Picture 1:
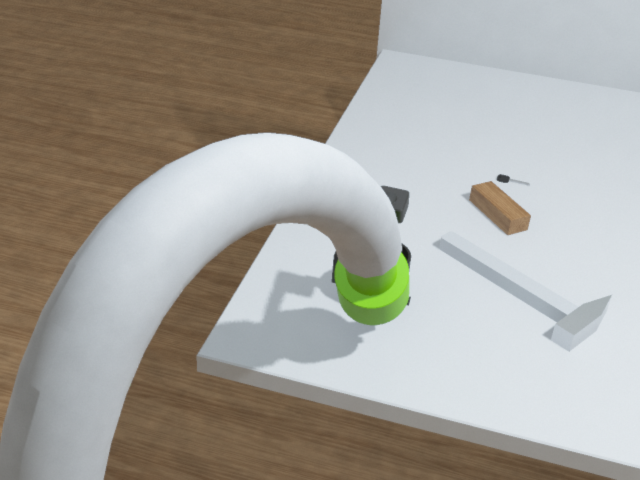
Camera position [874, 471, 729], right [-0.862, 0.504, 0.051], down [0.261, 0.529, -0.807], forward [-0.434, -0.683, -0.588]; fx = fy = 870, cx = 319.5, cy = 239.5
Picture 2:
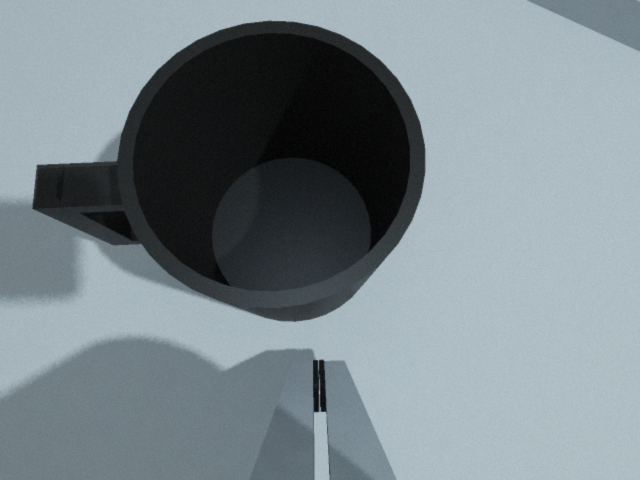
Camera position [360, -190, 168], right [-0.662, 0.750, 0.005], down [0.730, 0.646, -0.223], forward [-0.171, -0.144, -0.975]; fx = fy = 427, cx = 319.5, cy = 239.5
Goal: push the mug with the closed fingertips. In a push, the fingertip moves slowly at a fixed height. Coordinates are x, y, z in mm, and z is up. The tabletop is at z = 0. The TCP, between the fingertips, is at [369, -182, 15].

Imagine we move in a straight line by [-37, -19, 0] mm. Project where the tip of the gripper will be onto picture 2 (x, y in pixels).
[346, 256]

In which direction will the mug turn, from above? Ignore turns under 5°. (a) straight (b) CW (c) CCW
c

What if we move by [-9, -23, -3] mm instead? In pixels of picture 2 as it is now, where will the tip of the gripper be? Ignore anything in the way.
[286, 308]

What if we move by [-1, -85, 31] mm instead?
[108, 182]
